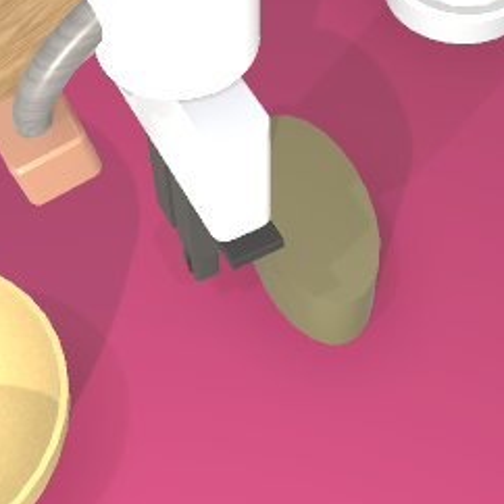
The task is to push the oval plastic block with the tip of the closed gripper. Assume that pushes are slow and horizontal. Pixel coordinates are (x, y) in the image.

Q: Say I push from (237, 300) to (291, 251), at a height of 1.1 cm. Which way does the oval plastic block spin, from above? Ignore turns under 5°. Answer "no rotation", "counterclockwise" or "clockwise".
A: no rotation
